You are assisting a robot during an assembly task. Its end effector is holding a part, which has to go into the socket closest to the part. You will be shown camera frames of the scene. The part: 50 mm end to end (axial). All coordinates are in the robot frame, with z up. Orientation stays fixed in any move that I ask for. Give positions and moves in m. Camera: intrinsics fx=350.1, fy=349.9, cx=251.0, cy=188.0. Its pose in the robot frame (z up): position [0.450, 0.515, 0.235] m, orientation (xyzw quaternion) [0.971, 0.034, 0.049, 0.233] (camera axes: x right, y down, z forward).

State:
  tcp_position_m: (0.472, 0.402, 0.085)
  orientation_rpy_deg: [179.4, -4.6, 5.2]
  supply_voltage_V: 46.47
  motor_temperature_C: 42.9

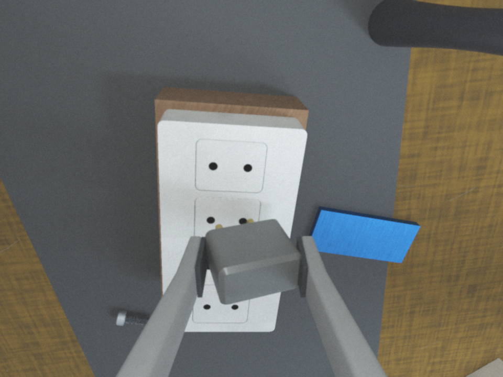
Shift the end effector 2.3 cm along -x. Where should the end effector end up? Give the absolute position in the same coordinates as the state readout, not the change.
(0.449, 0.402, 0.085)
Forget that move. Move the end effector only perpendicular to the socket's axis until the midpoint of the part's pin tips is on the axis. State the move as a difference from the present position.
(-0.004, 0.000, 0.000)
